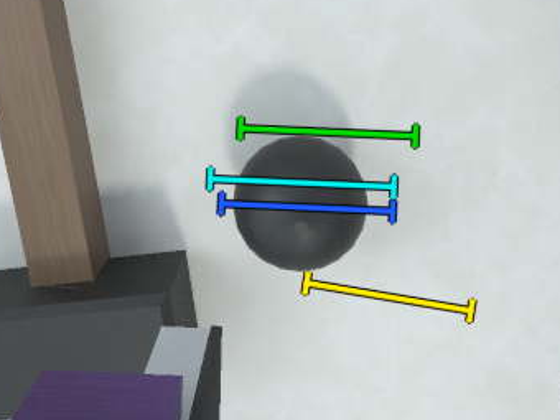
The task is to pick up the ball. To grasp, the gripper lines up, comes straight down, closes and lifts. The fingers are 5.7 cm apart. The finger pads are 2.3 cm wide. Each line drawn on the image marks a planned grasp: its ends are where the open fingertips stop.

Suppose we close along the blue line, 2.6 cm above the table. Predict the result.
It's held firmly, and lifts cleanly.
